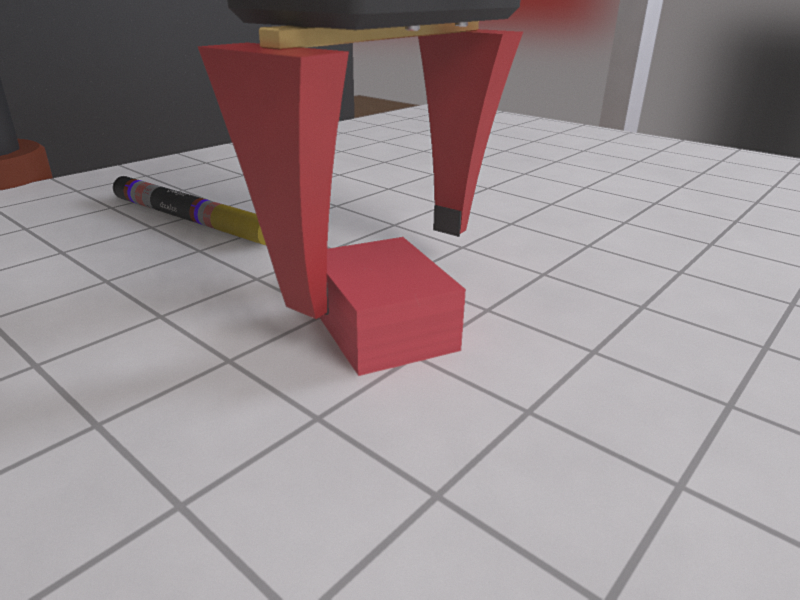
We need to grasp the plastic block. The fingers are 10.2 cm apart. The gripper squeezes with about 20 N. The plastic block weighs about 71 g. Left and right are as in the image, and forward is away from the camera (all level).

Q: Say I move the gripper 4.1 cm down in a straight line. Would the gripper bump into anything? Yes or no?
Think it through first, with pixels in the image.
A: Path of the gripper's tip: [388, 266] to [388, 339]
Height above the table: 1.8 cm to -2.2 cm
After 1.9 cm, a finger hits the table at [301, 342].
Answer: Yes
